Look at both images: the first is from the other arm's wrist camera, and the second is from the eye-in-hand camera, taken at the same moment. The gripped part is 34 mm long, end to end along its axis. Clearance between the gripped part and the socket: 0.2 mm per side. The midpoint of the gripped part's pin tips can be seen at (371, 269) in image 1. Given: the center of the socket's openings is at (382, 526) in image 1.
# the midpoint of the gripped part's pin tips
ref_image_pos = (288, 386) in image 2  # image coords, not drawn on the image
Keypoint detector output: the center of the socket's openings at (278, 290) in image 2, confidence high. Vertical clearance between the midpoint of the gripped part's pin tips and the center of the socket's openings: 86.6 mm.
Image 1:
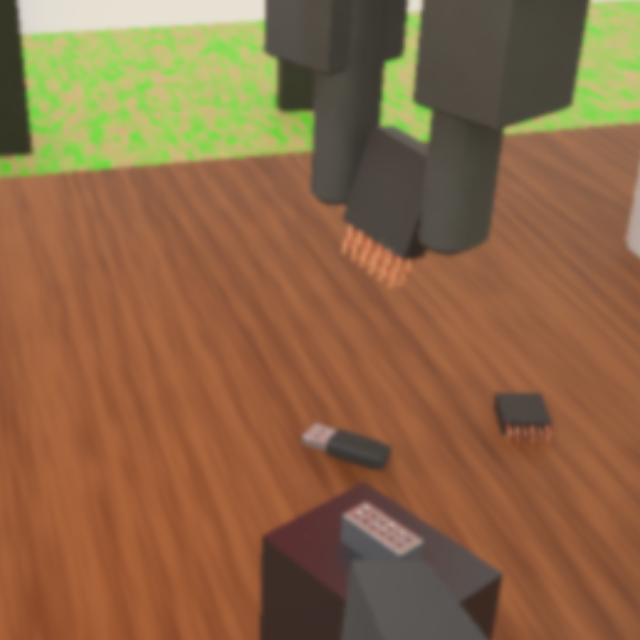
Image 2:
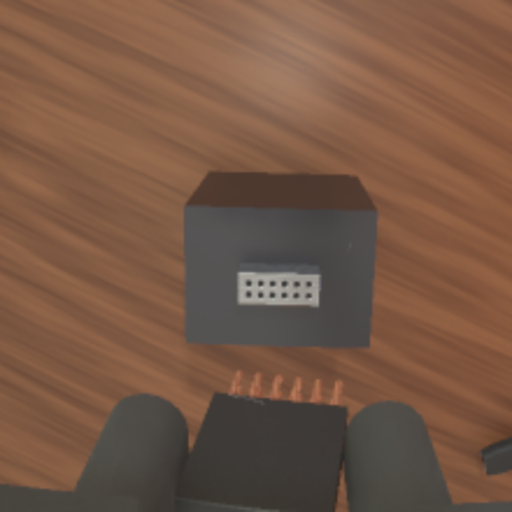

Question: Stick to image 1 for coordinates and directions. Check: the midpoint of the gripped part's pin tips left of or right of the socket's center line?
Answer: Left
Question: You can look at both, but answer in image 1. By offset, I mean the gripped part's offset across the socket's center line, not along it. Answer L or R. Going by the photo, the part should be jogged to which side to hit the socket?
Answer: R
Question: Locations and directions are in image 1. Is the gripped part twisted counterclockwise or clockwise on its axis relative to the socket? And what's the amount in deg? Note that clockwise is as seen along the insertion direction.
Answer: 0.0°
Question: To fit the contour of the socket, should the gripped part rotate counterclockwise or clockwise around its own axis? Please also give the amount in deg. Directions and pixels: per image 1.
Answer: 0.0°
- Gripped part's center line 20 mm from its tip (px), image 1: (397, 196)
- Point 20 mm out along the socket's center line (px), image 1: (387, 472)
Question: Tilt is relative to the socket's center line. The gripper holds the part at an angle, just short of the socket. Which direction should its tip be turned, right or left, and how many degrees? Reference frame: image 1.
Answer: Right, 14.2 degrees
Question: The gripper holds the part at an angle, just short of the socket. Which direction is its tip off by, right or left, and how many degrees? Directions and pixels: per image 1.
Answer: Left, 14.2 degrees
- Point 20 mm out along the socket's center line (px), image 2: (277, 313)
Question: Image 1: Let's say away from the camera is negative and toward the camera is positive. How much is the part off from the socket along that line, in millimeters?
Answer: +6 mm
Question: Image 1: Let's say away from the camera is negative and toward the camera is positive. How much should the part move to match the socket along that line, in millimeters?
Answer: -6 mm
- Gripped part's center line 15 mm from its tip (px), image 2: (273, 442)
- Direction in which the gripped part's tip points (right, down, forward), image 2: [0.15, -0.40, 0.90]
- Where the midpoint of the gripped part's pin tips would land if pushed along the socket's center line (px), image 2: (288, 256)
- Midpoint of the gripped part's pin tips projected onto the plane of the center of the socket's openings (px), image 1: (351, 536)
